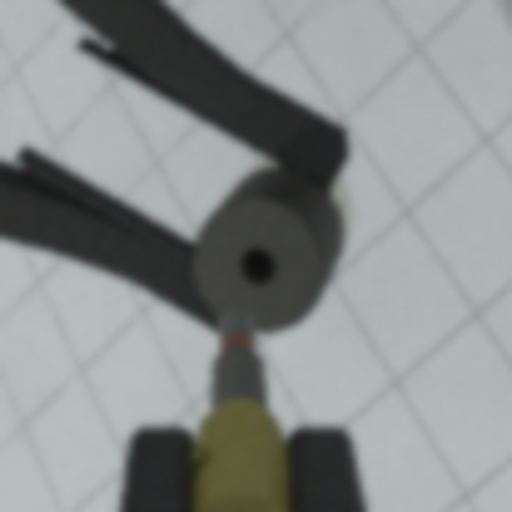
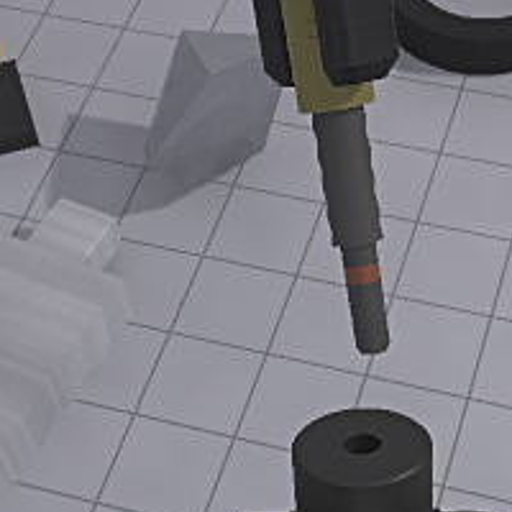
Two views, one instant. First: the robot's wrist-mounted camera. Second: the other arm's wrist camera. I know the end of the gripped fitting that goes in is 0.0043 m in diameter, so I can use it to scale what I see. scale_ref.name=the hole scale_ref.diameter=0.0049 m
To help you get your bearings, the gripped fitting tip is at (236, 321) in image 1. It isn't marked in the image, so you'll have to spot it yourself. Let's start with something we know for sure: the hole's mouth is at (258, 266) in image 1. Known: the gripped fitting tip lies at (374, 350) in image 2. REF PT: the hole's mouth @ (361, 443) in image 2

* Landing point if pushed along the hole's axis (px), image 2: (376, 436)
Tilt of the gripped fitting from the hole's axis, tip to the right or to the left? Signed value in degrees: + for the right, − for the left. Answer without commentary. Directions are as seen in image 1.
-15
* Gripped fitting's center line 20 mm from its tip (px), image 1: (238, 399)
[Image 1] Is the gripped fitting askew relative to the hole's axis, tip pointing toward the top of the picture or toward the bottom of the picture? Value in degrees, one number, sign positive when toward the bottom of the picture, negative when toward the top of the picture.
-1
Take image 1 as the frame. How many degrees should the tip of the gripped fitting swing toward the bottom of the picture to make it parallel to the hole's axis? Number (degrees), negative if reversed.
1
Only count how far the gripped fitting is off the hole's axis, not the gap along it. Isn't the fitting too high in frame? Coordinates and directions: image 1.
No
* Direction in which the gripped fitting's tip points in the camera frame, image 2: [0.16, 0.92, 0.36]
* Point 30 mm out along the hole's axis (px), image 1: (195, 361)
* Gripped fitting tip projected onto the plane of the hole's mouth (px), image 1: (260, 284)
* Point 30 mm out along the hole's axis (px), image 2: (353, 224)
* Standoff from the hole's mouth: 12.6 mm
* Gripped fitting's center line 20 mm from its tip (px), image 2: (349, 187)
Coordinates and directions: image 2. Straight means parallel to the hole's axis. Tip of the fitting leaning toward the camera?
Yes
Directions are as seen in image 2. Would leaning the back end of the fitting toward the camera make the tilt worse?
No
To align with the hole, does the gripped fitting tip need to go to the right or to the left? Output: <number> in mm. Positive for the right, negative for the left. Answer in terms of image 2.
-1.9
